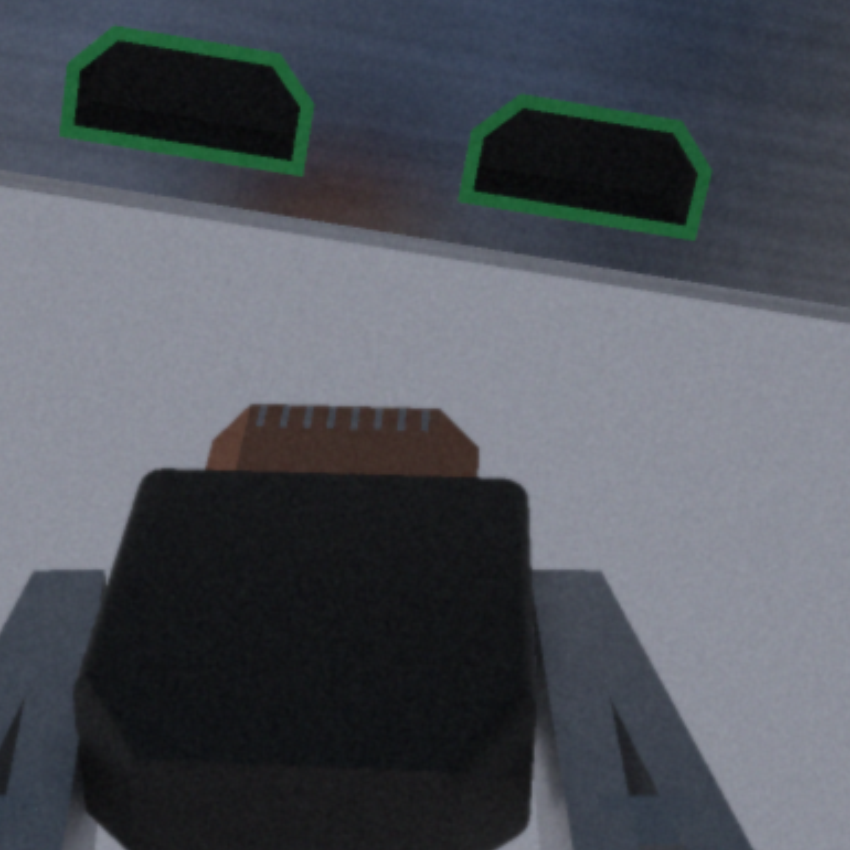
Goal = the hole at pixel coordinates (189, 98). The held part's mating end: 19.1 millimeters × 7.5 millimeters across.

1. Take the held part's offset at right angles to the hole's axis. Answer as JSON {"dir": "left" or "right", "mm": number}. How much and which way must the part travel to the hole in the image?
{"dir": "left", "mm": 13}
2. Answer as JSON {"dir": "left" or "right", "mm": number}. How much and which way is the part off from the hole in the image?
{"dir": "right", "mm": 13}
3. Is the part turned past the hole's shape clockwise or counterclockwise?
counterclockwise
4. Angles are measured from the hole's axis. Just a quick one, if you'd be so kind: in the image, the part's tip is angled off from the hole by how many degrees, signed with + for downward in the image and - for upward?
-8°
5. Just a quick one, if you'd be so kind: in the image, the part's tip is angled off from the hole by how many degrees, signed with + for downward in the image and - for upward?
-8°
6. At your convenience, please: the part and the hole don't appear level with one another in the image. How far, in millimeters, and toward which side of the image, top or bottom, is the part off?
Toward the bottom, 18 mm
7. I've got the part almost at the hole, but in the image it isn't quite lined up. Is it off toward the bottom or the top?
bottom
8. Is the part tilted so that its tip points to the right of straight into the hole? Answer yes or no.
yes
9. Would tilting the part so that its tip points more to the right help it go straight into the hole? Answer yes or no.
no
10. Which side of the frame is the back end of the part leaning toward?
Left
